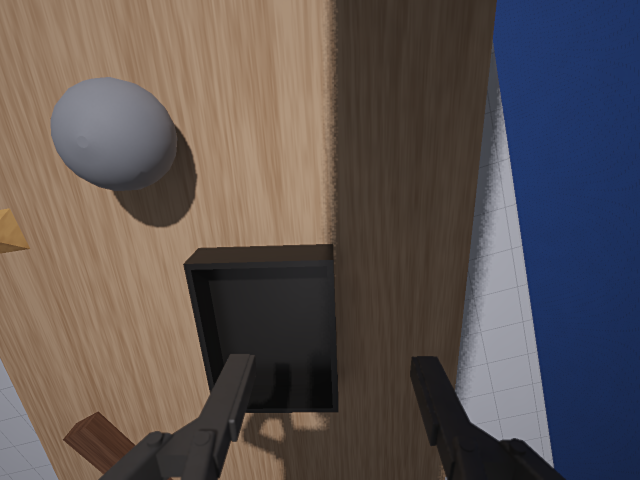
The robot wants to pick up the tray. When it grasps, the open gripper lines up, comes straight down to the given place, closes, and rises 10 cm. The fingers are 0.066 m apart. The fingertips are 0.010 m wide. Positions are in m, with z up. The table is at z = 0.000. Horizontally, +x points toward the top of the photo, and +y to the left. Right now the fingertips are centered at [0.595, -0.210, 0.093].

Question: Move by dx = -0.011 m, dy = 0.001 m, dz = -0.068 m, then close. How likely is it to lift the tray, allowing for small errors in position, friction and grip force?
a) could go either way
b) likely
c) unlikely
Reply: a

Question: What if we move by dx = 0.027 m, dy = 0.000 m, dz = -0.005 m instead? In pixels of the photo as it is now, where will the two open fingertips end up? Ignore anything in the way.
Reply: [254, 303] and [414, 304]

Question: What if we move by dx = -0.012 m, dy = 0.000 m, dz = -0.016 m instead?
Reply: [264, 360] and [400, 361]
